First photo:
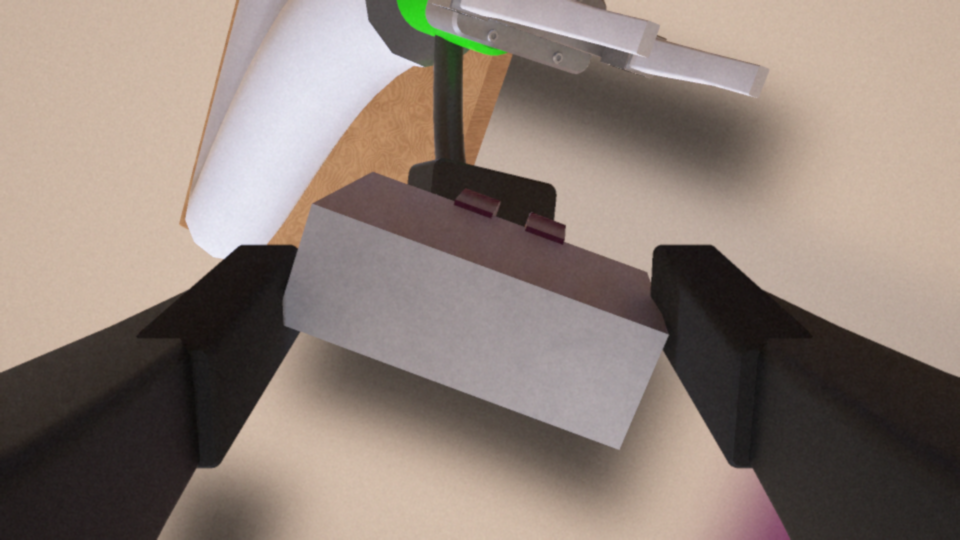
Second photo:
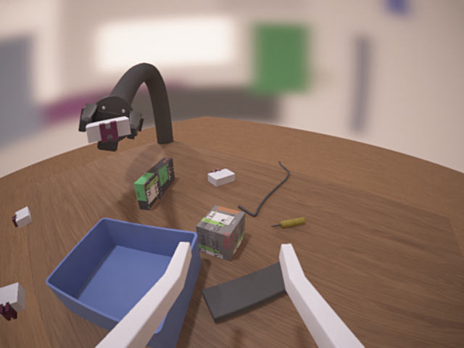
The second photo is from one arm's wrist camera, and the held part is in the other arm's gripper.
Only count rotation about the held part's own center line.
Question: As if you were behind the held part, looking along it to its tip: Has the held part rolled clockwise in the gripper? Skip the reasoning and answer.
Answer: yes

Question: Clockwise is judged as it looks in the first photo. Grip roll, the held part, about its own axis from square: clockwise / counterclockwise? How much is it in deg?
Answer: 19° clockwise

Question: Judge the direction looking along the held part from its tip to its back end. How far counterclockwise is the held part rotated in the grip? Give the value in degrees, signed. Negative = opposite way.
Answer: 19
